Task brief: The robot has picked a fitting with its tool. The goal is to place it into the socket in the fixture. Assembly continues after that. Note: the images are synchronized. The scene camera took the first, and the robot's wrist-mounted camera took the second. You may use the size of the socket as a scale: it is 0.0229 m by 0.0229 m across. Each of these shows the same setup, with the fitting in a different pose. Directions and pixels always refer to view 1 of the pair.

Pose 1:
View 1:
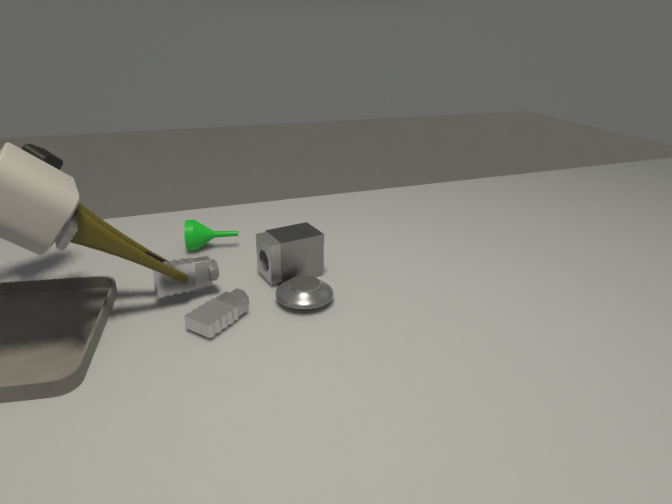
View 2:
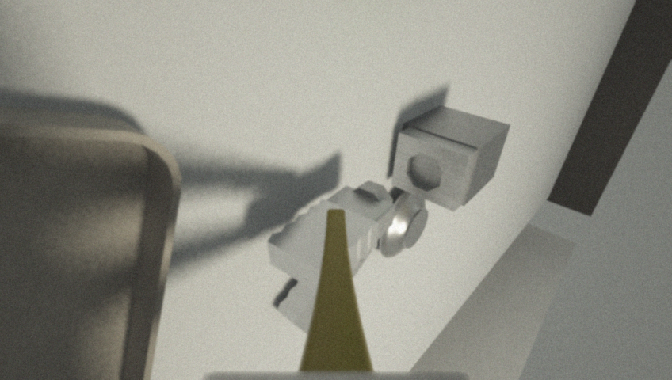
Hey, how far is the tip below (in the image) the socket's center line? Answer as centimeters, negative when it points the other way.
-0.2
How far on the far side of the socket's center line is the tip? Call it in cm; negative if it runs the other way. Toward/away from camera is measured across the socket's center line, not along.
+0.4
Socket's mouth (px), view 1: (264, 260)
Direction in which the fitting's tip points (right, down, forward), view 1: [0.83, -0.16, 0.53]

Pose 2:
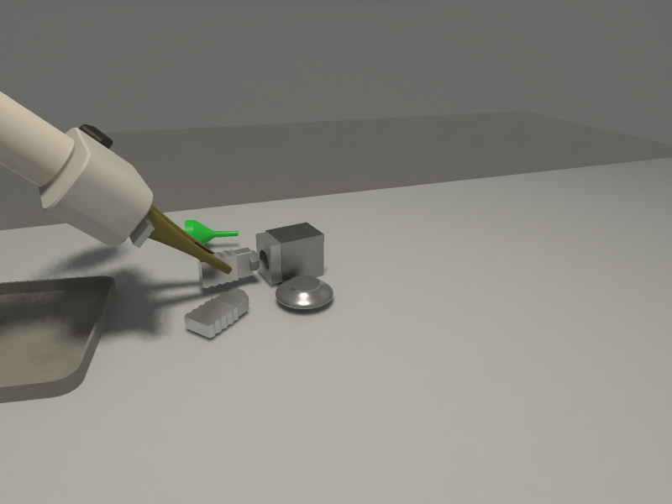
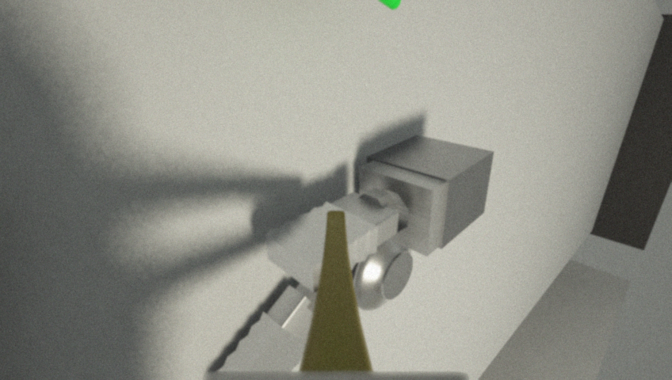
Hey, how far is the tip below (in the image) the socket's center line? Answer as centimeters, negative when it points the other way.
-0.3
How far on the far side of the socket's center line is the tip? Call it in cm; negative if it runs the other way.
+0.4
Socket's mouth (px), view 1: (264, 260)
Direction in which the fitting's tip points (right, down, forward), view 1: [0.85, -0.20, 0.48]

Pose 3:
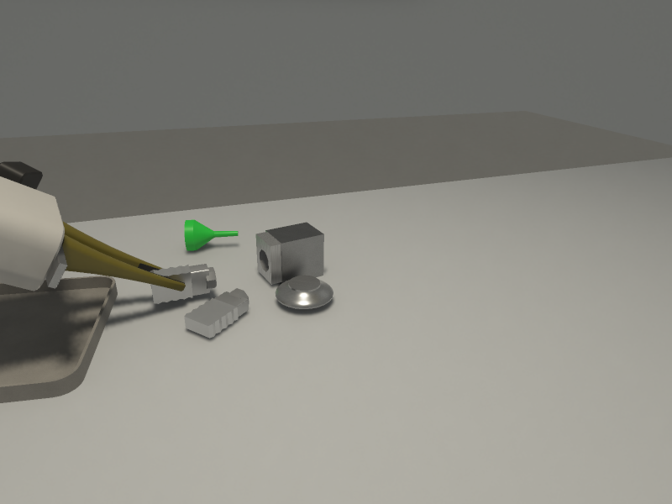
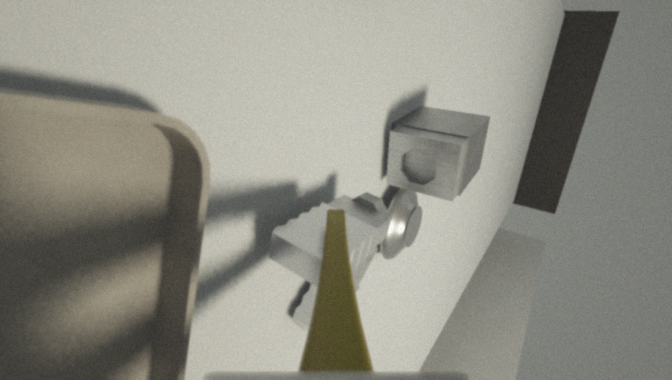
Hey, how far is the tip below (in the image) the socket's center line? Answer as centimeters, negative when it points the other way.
+0.5
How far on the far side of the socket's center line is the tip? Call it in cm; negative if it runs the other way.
-0.3
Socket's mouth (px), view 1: (264, 260)
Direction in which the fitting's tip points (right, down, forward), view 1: [0.91, -0.15, 0.38]

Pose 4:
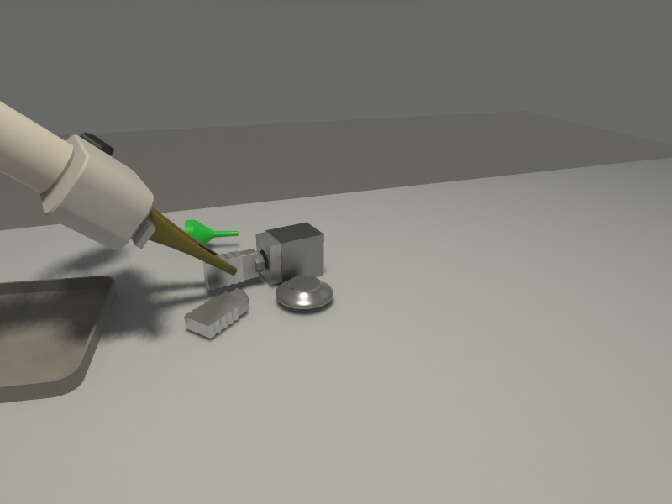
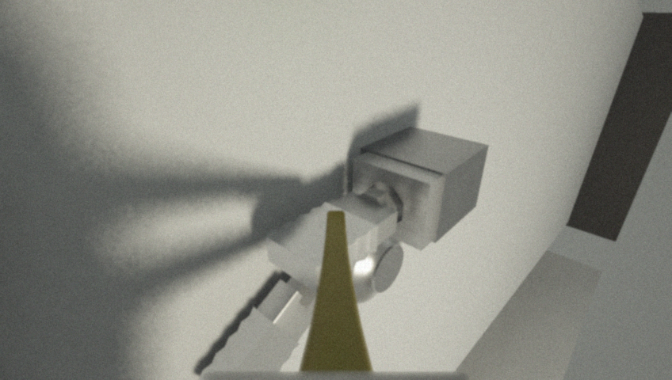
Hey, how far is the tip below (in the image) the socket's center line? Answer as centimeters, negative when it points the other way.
0.0
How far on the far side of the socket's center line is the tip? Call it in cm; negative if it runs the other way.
0.0
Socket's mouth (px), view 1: (264, 260)
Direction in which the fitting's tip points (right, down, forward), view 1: [0.85, -0.21, 0.48]
